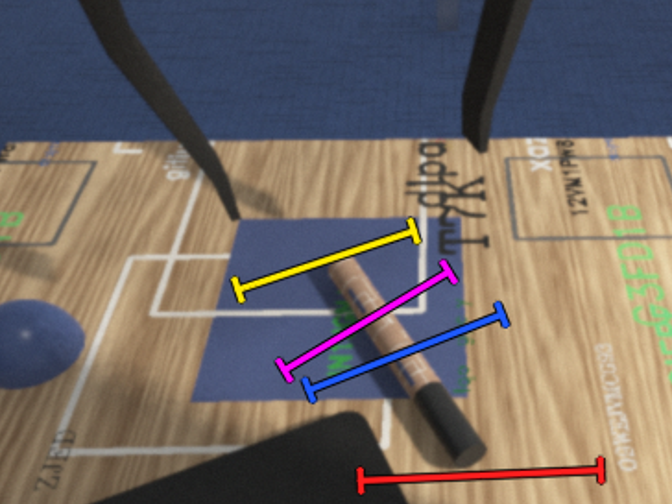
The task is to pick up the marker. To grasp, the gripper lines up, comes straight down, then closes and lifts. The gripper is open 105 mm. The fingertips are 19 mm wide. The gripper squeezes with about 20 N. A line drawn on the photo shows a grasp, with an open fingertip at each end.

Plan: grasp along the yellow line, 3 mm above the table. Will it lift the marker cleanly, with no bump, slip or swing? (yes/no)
no
